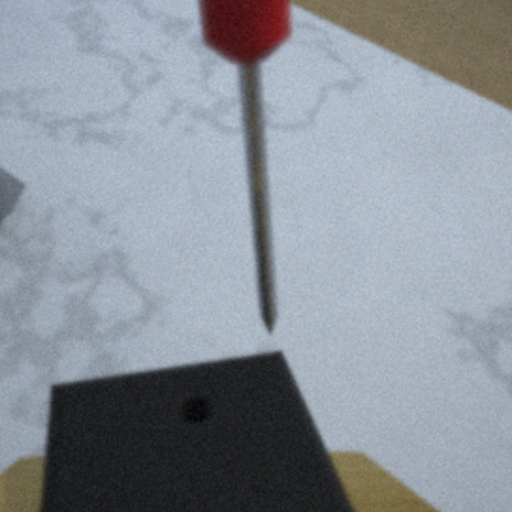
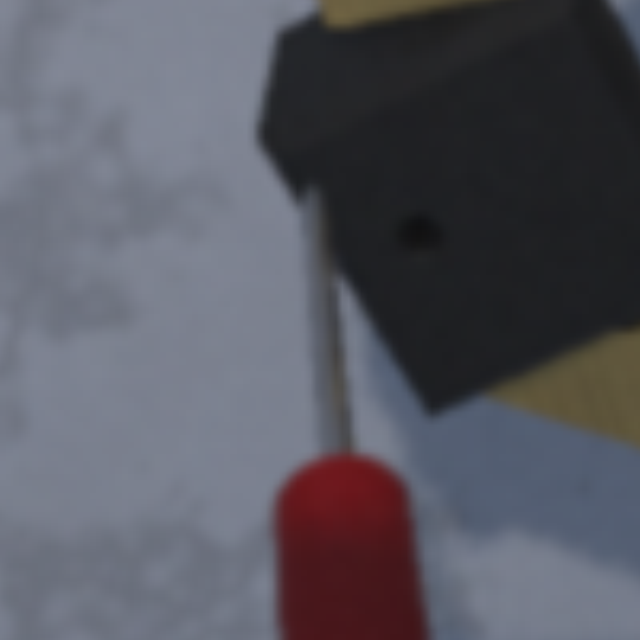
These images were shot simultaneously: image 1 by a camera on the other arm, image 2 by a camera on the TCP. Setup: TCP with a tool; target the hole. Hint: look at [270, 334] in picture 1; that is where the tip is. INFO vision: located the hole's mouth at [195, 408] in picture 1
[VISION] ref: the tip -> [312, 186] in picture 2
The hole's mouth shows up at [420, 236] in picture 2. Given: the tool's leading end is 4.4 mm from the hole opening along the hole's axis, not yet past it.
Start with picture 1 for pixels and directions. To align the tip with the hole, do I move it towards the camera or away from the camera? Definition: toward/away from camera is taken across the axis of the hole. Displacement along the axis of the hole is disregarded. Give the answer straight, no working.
towards

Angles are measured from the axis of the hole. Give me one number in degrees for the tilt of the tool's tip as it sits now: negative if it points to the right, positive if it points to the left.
-6°

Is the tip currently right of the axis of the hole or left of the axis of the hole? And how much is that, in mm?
right, 7.3 mm

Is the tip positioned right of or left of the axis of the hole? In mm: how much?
right, 7.3 mm

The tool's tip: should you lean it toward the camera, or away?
toward

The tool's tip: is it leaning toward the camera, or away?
away
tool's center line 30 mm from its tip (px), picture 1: [248, 60]
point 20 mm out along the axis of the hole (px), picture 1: [193, 233]
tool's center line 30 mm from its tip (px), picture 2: [339, 482]
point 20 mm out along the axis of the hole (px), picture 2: [422, 389]
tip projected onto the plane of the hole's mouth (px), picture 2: [315, 159]
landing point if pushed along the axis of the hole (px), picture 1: [268, 366]
